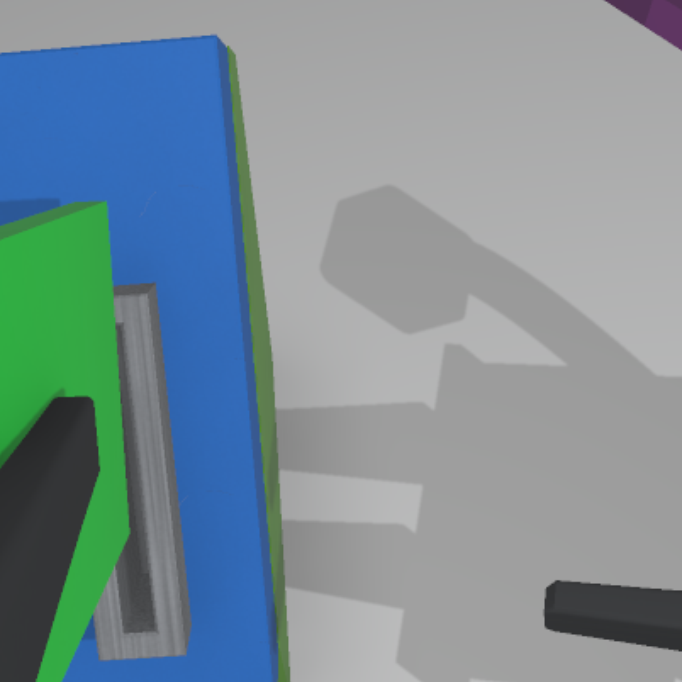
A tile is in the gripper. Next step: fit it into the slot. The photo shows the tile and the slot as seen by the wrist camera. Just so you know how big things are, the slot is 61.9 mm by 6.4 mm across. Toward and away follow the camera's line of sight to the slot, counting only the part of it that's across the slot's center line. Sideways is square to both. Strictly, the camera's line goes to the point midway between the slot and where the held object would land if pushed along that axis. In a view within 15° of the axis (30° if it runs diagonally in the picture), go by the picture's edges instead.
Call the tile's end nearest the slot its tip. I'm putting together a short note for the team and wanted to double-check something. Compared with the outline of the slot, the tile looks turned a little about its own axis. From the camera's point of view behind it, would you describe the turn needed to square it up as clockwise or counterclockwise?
Counterclockwise
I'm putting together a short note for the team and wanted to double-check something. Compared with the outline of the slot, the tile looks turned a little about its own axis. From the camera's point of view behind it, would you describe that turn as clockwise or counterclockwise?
Clockwise
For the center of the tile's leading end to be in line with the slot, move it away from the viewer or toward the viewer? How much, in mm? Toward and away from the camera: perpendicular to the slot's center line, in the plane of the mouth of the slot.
Away, 20.0 mm
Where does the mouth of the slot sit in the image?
(121, 485)
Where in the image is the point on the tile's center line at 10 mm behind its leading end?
(90, 388)
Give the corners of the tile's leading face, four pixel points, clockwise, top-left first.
(75, 201), (107, 200), (129, 533), (100, 533)
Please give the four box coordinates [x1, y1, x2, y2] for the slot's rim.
[85, 325, 155, 635]
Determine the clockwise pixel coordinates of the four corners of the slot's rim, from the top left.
(85, 328), (120, 325), (155, 633), (123, 635)
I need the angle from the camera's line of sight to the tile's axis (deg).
19.0°
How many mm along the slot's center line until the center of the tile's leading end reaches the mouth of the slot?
6.0 mm
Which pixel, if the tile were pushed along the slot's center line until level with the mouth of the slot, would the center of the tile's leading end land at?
(109, 364)
